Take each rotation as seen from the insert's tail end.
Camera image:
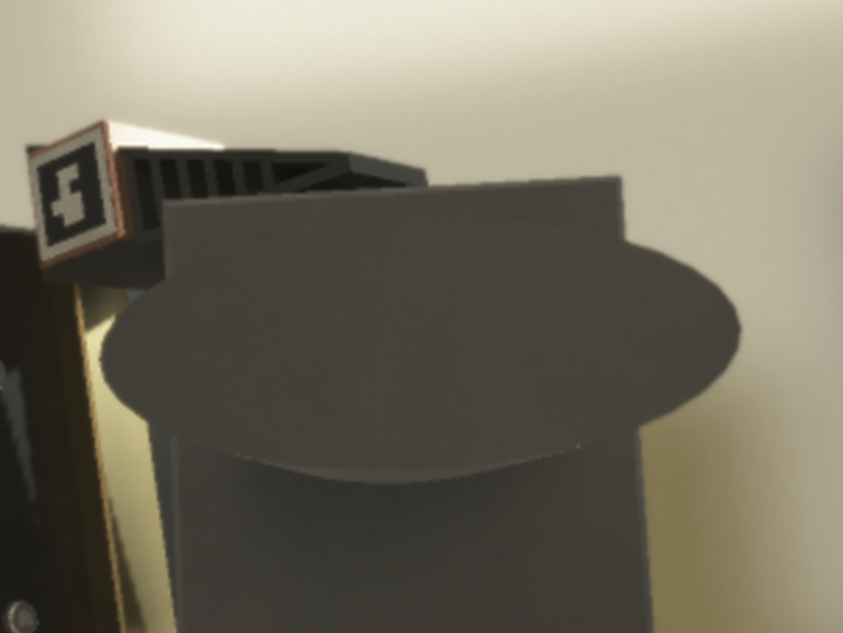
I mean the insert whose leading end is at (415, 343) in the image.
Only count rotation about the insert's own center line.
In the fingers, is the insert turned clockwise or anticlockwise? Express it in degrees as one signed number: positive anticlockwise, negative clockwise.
7.0
